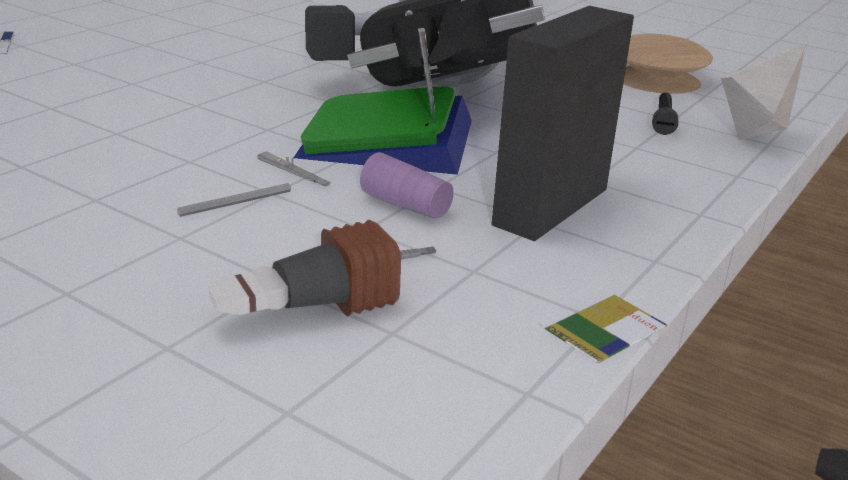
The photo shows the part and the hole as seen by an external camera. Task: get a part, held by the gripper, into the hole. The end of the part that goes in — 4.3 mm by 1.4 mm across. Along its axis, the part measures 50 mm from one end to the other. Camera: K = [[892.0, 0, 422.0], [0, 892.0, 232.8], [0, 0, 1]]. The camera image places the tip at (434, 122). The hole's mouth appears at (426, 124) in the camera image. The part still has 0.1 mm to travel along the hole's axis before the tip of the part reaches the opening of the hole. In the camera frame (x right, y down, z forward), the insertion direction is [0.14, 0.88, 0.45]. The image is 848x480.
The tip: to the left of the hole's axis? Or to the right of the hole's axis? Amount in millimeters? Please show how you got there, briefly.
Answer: Tip at (434, 122), hole at (426, 124)
Gap along the axis ≈ 0.1 mm
Pushed straight in, it lands at (434, 122)
Its miss has a component of 7.8 px to the right
Scale that way ≈ 1.88 px/mm
Offset = 7.8 / 1.88 = 4.1 mm
Answer: right, 4.1 mm
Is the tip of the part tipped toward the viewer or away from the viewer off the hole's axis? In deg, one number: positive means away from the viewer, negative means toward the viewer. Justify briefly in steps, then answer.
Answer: If it were straight, the part would be seen about 70° from end-on
It's seen about 70° from end-on
Its rear end leans 70 - 70 = 0°
Answer: 0
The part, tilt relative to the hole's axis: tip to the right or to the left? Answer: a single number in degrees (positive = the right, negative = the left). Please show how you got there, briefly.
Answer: Tip at (434, 122)
30 mm back along its center line: (426, 67)
If it were straight, that would be at (426, 67)
The difference has a component of 0.0 px to the right
At about 1.93 px/mm, that's 0.0 / 1.93 = 0.0 mm
Its rear end leans asin(0.0 / 30) = 0° that way
Answer: 0
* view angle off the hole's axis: 70 degrees
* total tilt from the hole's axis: 0 degrees
